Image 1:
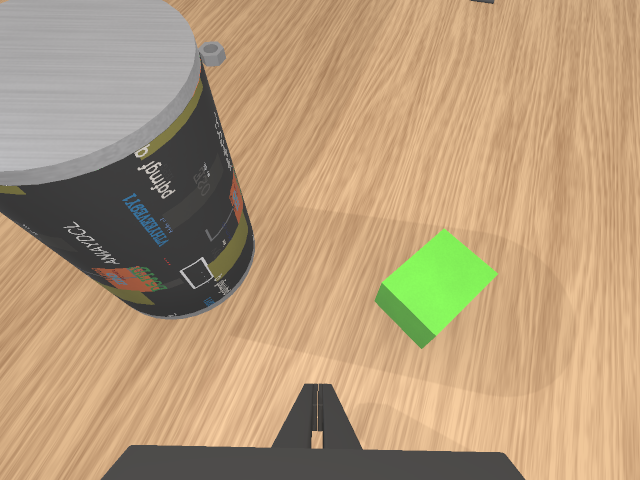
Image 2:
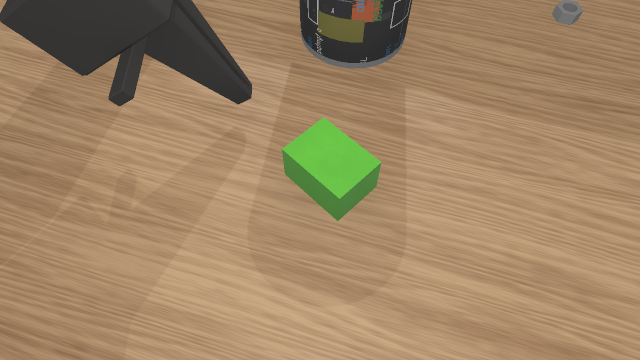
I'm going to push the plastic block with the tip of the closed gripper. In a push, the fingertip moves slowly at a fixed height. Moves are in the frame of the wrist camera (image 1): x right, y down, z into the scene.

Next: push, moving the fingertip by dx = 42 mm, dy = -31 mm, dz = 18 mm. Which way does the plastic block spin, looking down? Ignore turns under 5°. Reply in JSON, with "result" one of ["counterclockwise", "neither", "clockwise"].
{"result": "neither"}
